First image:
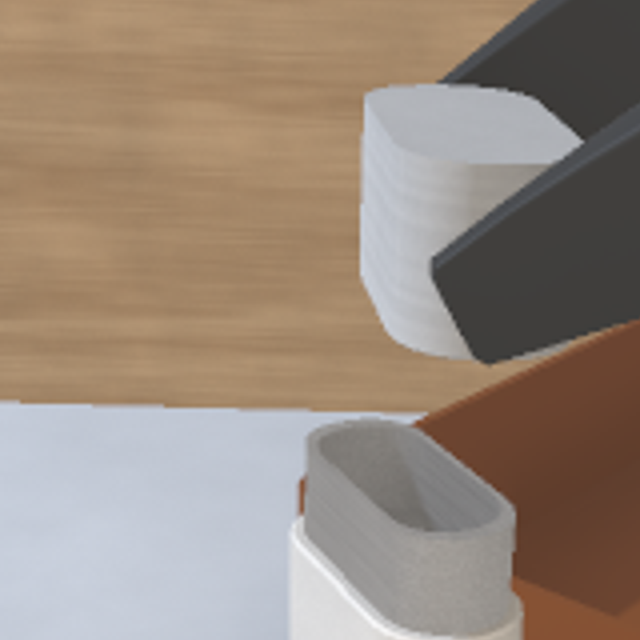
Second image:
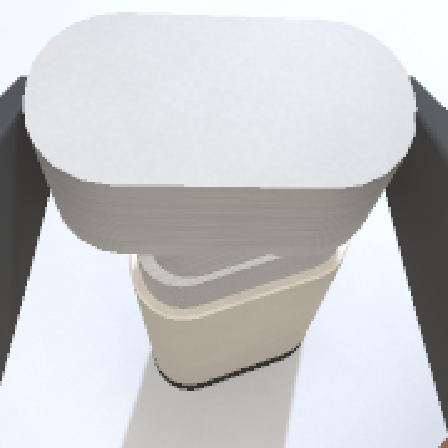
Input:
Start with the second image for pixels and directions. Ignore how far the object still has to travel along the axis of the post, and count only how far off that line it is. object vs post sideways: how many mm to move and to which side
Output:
5.6 mm, right
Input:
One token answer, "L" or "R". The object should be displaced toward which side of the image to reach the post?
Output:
R
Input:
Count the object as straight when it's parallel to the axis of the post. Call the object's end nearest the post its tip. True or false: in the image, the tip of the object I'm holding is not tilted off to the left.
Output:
False
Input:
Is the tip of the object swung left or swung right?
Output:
It's swung left.
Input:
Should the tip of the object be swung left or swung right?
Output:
It should be swung right.
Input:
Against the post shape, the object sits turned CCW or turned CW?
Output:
CW
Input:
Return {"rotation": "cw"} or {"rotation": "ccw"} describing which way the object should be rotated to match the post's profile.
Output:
{"rotation": "ccw"}
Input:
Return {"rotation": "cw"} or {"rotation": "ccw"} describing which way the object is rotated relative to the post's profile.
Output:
{"rotation": "cw"}
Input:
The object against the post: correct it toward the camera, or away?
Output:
away
